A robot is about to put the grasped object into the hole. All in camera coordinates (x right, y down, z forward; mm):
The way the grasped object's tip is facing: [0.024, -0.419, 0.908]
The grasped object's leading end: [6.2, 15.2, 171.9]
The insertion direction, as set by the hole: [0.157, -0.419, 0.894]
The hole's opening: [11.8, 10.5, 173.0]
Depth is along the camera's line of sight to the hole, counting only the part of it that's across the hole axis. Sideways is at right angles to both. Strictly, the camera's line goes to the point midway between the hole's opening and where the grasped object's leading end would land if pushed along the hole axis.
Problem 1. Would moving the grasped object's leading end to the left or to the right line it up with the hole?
Right
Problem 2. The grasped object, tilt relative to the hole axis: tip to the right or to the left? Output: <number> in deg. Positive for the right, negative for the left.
-7
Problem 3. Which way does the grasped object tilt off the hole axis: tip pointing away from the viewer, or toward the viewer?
Away
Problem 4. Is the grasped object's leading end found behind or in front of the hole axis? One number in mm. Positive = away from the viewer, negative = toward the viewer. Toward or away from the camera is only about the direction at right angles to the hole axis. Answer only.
+5
